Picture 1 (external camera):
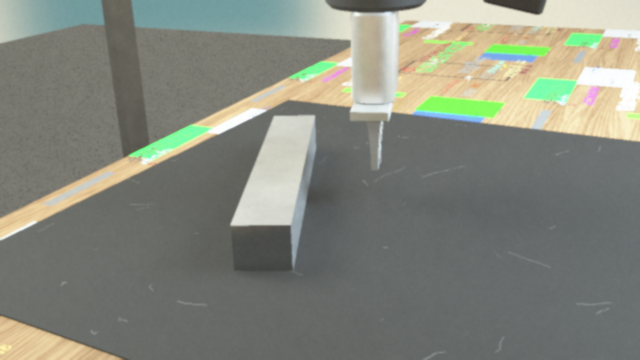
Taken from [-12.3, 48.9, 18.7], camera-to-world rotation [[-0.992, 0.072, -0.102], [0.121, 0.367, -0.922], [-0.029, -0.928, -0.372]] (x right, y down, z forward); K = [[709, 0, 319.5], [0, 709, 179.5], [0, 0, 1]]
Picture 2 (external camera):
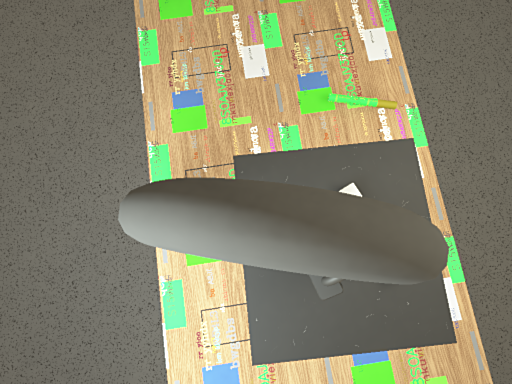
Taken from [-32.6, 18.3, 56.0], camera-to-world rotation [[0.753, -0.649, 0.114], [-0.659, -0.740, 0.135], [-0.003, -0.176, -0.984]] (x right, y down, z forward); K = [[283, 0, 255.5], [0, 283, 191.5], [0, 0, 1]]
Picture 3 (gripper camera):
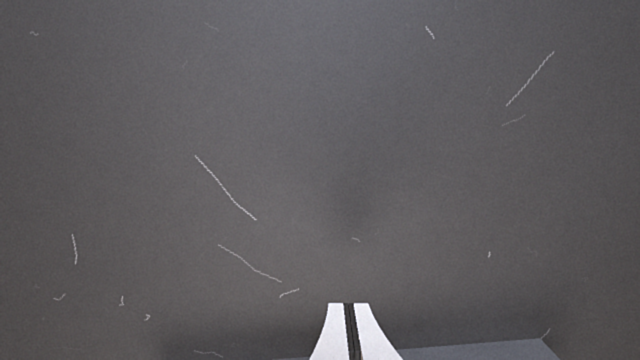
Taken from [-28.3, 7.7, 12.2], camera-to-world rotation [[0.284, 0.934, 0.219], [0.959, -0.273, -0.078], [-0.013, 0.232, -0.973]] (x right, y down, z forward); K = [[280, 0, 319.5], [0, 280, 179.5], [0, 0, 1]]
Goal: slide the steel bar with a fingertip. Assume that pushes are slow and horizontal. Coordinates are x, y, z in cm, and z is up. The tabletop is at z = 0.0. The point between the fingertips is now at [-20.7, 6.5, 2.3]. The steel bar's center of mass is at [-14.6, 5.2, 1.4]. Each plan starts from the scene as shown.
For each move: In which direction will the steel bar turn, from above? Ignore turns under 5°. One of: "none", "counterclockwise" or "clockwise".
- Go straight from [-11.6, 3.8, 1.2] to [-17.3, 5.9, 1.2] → clockwise
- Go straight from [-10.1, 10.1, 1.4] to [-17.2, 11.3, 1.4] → counterclockwise
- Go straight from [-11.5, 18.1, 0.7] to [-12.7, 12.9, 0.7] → none
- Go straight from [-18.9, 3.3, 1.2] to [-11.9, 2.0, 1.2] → counterclockwise
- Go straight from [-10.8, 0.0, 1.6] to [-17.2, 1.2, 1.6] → clockwise
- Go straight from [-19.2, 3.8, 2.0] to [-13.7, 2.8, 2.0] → counterclockwise
